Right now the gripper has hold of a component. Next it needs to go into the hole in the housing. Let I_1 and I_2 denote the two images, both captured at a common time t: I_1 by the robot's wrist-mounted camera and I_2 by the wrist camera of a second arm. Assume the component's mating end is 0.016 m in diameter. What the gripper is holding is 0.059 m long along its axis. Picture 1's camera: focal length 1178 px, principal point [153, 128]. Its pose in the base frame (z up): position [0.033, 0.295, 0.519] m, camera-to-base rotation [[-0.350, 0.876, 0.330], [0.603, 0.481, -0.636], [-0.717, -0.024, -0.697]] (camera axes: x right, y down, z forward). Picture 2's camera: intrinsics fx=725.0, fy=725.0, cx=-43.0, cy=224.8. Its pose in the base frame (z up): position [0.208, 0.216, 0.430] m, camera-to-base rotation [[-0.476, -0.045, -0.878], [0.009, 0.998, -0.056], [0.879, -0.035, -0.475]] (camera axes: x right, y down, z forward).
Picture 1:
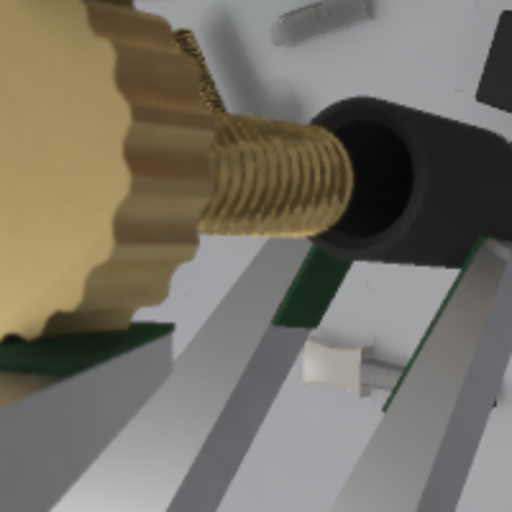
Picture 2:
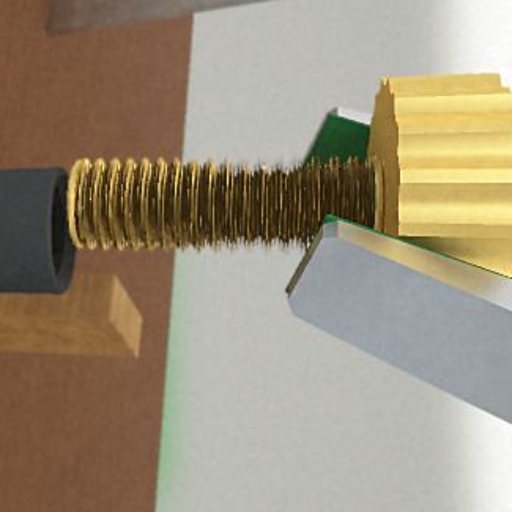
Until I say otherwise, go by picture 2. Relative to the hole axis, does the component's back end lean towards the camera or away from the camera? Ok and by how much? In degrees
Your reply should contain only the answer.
2 deg towards
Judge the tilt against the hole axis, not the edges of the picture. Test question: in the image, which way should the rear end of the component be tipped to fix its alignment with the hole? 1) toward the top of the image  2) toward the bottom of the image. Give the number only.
1
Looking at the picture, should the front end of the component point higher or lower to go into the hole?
lower
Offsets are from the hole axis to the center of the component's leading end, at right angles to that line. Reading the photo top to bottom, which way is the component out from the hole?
Toward the top
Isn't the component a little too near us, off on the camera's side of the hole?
Yes
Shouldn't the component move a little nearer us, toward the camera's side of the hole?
No
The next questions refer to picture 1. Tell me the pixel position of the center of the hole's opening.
[354, 177]
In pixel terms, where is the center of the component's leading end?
[307, 180]
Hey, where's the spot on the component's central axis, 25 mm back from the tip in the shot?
[197, 172]
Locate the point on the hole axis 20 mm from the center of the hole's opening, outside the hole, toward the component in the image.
[271, 162]
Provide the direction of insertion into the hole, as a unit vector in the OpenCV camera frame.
[0.65, 0.13, 0.75]
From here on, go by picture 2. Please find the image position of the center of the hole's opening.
[64, 230]
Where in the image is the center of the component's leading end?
[77, 204]
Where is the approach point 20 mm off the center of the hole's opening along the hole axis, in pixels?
[179, 230]
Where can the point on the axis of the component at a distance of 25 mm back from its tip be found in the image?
[229, 205]
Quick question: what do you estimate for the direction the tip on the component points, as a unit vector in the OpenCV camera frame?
[-0.92, -0.02, 0.40]
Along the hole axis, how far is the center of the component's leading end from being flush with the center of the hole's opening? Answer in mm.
3.1 mm
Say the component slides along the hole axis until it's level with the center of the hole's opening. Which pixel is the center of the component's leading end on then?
[59, 204]
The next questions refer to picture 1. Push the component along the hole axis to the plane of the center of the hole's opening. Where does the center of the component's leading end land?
[319, 182]
